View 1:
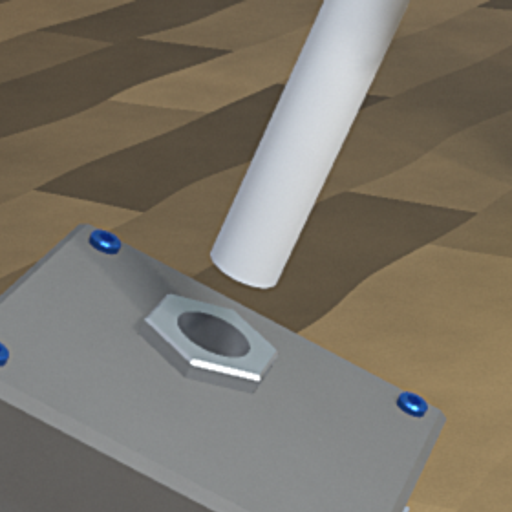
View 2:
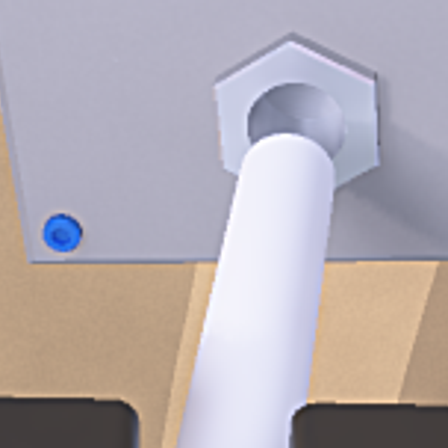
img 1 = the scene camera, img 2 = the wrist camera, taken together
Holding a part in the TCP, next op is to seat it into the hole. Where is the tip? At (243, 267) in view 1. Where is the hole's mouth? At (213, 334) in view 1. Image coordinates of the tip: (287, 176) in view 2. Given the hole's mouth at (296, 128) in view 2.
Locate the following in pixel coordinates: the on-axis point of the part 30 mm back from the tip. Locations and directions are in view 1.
(334, 71)
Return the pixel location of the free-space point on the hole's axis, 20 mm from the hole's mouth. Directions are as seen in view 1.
(270, 211)
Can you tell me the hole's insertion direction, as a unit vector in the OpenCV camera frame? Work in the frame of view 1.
[-0.42, 0.76, 0.49]
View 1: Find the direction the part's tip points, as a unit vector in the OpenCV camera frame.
[-0.42, 0.77, 0.48]
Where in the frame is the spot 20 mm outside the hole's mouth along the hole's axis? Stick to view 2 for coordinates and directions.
(279, 221)
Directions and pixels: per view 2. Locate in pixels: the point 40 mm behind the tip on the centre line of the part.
(243, 418)
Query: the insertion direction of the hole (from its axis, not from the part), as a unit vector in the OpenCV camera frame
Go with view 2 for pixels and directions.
[0.14, -0.50, 0.86]
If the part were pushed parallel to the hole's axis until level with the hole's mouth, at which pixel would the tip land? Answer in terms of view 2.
(296, 126)
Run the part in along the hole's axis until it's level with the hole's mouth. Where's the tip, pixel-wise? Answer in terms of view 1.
(213, 334)
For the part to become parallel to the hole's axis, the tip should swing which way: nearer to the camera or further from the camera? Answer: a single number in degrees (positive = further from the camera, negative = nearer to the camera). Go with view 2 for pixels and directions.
0
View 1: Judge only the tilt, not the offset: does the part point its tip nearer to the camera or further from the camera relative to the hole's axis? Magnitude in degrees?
0 degrees
